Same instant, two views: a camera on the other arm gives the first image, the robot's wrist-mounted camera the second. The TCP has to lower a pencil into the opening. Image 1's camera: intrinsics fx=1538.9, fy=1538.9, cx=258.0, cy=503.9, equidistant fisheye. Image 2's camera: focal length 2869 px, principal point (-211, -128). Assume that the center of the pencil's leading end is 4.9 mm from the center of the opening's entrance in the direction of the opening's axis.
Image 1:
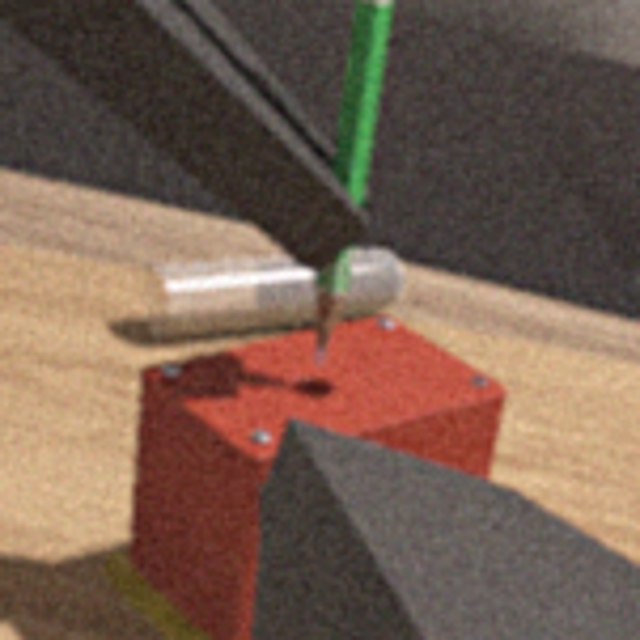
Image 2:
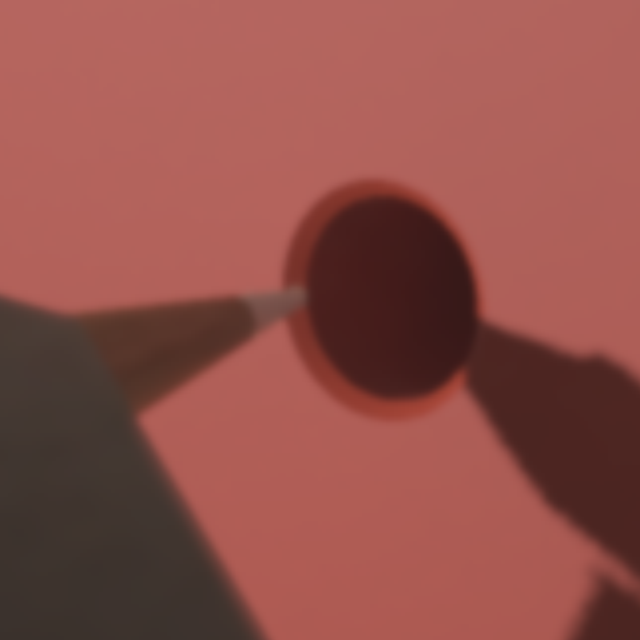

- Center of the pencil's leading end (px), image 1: (318, 365)
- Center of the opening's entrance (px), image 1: (311, 385)
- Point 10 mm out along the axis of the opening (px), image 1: (316, 343)
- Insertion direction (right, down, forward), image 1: [-0.10, 0.85, 0.51]
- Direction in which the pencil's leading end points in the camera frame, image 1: [-0.14, 0.93, 0.33]
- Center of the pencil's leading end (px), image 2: (300, 296)
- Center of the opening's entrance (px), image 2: (380, 299)
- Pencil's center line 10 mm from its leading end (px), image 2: (144, 353)
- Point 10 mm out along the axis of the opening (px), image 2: (248, 320)
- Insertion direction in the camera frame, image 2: [0.72, 0.01, 0.69]
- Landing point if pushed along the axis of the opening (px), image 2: (364, 287)
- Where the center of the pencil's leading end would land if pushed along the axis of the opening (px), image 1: (315, 386)
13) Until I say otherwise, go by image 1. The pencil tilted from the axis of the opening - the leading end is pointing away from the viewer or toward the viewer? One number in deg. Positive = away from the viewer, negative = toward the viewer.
-12
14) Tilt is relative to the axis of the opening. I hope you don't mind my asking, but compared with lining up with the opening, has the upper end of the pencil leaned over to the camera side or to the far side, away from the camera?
Far side
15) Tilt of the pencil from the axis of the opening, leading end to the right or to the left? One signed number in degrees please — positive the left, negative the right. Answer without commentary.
1
